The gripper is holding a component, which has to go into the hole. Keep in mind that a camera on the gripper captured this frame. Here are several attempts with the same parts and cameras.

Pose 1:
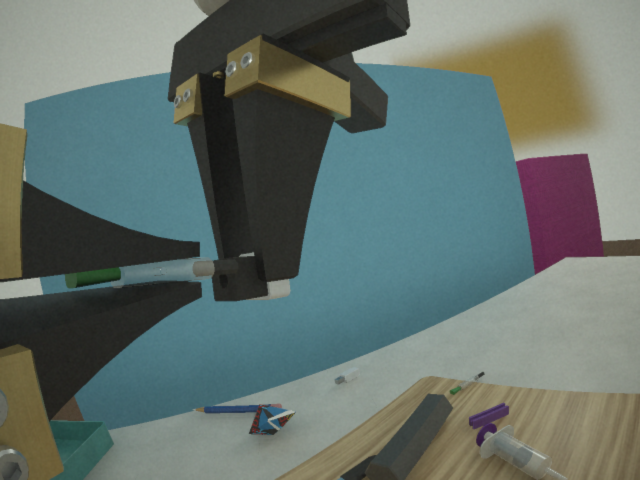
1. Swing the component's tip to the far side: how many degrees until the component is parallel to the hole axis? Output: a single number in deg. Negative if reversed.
-10

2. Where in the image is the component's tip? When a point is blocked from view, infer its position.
(233, 266)

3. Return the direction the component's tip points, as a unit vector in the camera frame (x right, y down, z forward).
[0.50, 0.01, 0.87]

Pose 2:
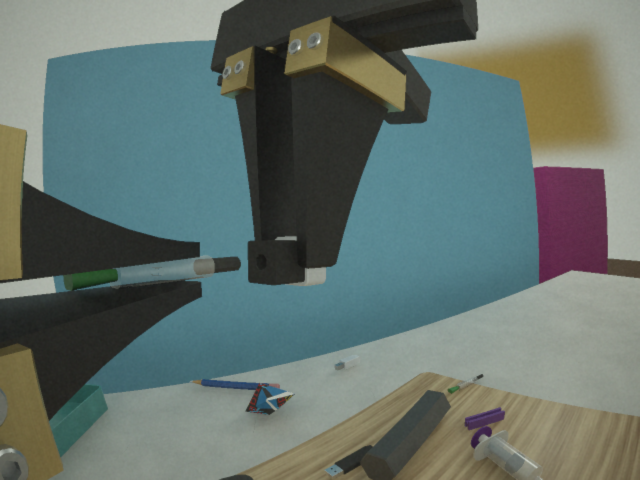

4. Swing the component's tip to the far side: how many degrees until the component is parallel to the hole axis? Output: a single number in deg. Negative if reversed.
-7

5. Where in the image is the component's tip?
(236, 263)

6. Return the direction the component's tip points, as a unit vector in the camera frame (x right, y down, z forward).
[0.55, -0.02, 0.83]

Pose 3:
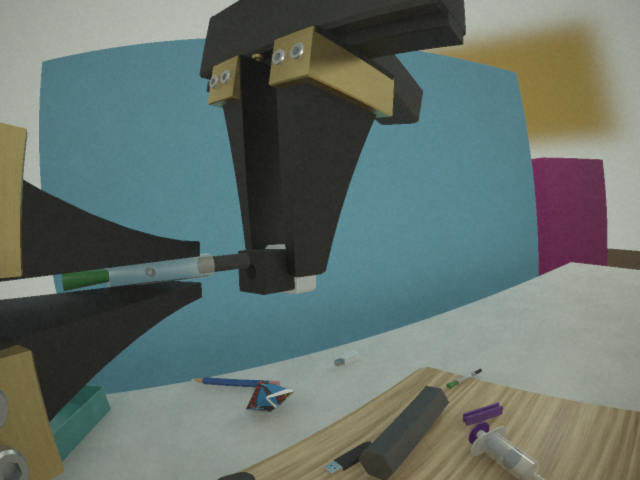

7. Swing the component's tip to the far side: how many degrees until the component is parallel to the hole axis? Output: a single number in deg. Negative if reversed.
+10

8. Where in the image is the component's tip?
(246, 260)

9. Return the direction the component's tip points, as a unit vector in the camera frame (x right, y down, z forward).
[0.77, -0.07, 0.63]
